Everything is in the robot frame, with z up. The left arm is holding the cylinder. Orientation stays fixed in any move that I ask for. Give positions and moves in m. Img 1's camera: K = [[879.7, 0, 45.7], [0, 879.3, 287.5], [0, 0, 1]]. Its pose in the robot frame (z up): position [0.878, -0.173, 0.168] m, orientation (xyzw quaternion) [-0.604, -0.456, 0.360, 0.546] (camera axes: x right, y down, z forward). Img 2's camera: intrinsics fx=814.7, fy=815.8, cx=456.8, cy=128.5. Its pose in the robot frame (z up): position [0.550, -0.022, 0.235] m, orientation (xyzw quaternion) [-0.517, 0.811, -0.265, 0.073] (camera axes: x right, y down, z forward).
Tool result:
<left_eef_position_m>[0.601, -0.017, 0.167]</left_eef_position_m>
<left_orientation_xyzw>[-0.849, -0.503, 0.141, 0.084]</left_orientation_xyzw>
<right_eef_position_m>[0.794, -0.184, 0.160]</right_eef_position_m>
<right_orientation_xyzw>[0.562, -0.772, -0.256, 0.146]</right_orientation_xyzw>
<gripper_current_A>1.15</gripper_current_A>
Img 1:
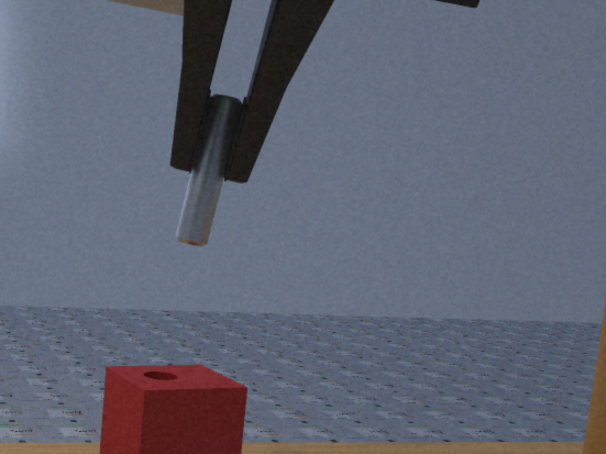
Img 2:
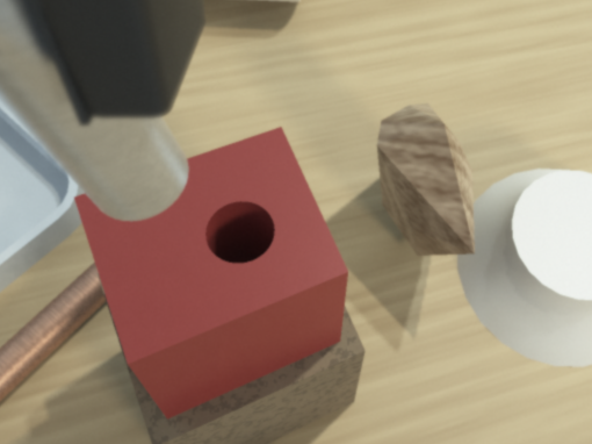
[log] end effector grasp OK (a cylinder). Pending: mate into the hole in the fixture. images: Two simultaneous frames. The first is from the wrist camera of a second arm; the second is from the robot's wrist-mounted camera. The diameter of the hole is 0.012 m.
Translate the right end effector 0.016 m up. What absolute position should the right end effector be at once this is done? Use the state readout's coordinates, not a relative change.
[0.794, -0.184, 0.176]
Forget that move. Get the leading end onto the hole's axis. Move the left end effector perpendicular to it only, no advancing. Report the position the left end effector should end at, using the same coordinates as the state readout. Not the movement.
[0.610, -0.029, 0.167]
